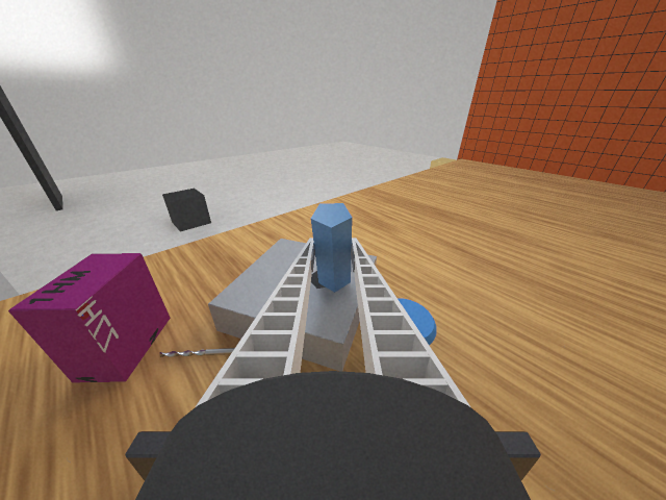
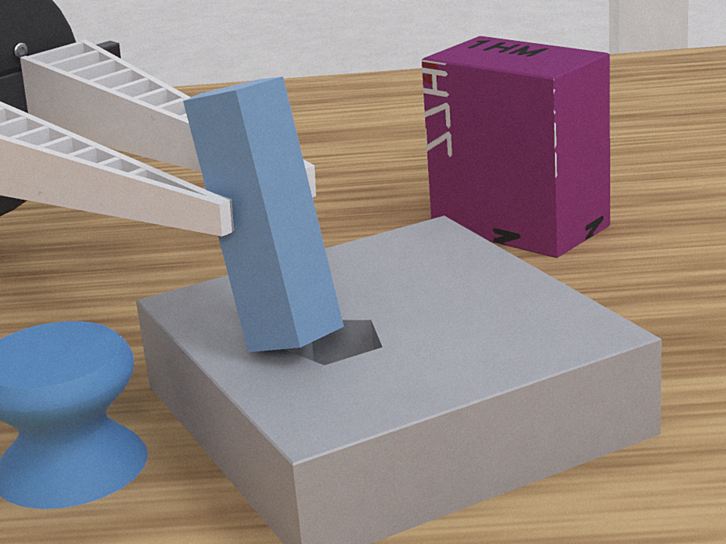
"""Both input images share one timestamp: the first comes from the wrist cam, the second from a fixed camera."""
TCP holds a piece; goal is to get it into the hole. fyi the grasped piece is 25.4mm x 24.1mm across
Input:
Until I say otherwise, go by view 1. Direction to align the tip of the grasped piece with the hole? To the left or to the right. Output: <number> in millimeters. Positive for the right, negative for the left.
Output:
-9
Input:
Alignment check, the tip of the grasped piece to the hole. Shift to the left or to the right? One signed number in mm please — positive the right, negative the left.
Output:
-9
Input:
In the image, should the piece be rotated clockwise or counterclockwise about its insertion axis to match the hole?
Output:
clockwise
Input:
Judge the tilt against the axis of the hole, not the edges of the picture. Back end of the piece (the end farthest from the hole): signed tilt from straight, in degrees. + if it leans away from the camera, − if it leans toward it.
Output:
-14°
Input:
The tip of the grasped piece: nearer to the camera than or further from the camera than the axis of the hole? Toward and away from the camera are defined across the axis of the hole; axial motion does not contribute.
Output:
Nearer
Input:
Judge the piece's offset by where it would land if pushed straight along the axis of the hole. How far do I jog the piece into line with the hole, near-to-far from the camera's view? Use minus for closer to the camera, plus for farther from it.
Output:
+5 mm
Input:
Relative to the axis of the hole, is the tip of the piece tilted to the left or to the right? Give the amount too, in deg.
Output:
Right, 3°
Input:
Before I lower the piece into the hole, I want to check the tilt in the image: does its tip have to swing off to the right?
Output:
No
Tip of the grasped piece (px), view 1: (334, 278)
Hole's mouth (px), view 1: (323, 278)
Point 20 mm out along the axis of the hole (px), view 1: (323, 258)
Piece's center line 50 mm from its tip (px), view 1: (332, 232)
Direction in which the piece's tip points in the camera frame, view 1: [0.04, 0.70, 0.71]
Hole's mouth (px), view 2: (333, 339)
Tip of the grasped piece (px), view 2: (294, 335)
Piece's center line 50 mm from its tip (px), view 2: (247, 148)
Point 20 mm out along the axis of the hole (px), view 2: (326, 270)
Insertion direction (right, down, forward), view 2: [0.08, 0.91, 0.40]
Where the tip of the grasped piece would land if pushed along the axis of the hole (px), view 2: (295, 347)
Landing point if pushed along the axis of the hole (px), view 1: (334, 282)
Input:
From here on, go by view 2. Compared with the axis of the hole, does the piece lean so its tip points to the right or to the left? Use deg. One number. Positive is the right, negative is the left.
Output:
8
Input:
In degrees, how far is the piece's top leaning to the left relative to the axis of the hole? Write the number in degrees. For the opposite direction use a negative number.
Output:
8
